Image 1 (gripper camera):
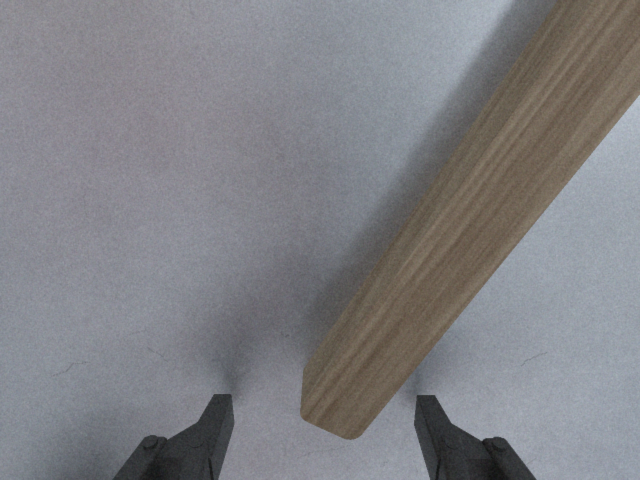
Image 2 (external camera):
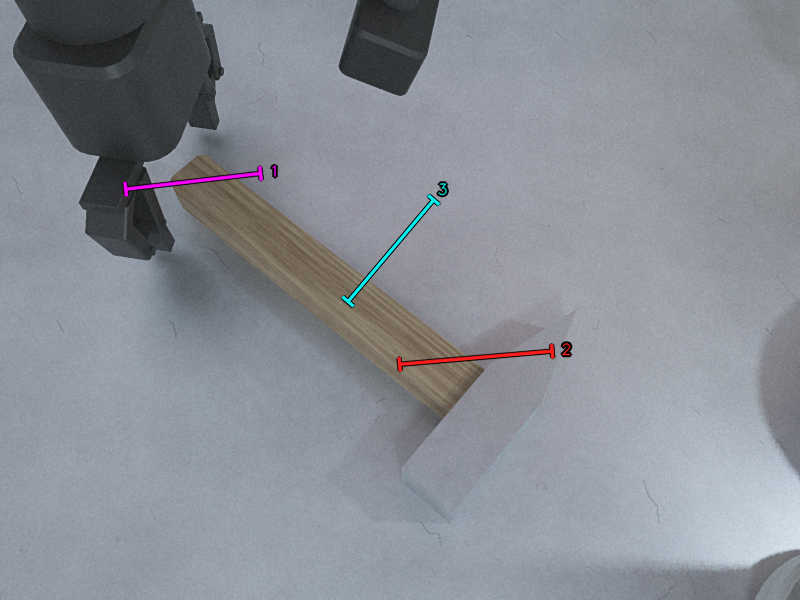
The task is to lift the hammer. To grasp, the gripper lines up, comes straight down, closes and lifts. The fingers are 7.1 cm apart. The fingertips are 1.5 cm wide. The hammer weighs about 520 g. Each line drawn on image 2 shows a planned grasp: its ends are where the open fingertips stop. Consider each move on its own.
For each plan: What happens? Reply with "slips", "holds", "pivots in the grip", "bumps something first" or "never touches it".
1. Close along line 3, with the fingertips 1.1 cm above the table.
bumps something first
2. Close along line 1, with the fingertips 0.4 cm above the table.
slips
